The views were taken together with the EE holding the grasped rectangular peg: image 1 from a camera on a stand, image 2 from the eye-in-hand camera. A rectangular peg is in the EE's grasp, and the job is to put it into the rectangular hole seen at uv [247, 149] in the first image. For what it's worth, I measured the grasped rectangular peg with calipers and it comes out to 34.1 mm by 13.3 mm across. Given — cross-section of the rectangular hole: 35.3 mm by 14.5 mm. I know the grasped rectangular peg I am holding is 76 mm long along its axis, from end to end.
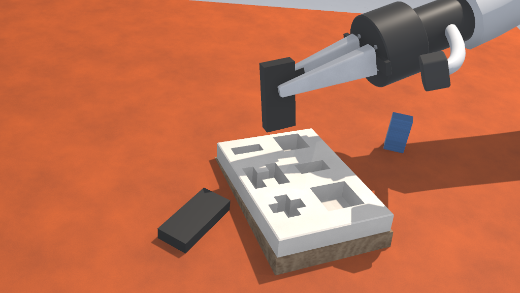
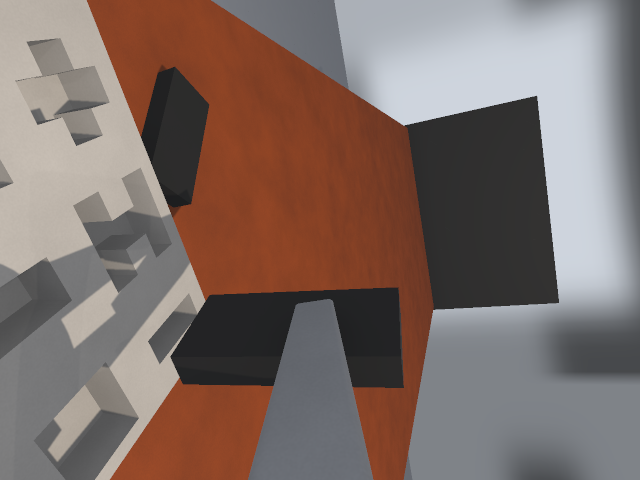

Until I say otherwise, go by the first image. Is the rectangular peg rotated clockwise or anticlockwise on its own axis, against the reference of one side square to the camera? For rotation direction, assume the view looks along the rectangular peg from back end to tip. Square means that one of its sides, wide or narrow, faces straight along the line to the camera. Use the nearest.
Anticlockwise
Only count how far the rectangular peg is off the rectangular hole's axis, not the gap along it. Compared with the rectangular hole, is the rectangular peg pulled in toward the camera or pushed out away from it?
Pulled in
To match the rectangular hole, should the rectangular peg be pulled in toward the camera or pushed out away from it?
Pushed out
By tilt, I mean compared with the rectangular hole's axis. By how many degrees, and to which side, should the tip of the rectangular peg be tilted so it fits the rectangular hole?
6° to the left
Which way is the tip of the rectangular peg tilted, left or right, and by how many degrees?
Right, 6 degrees
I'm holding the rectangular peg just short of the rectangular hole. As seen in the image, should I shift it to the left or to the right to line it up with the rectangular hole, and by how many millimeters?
To the left, 34.0 mm
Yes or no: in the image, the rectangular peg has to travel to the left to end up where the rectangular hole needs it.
Yes
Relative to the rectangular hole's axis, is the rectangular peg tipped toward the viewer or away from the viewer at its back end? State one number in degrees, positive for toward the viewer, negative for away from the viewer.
+1
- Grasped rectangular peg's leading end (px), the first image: (279, 126)
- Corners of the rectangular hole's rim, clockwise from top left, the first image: (230, 148), (259, 143), (263, 150), (234, 154)
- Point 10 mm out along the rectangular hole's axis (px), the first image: (247, 141)
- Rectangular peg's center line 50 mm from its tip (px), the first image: (277, 85)
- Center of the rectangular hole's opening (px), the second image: (175, 326)
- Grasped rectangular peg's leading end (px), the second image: (197, 336)
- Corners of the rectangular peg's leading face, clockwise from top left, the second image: (209, 294), (218, 319), (182, 384), (170, 356)
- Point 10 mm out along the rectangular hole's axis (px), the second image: (192, 327)
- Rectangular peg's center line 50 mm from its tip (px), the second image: (325, 334)
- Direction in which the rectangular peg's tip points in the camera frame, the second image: [-0.97, 0.07, 0.23]
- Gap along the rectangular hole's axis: 37.2 mm
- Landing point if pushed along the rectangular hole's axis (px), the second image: (120, 332)
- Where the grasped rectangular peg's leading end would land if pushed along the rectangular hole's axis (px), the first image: (276, 155)
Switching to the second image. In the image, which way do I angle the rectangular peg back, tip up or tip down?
Tip up
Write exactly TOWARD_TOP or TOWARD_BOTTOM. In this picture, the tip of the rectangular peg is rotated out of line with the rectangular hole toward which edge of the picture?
TOWARD_BOTTOM
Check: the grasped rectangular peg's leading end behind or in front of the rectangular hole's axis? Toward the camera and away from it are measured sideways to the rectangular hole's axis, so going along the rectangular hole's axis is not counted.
In front
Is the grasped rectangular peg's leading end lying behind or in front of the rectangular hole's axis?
In front
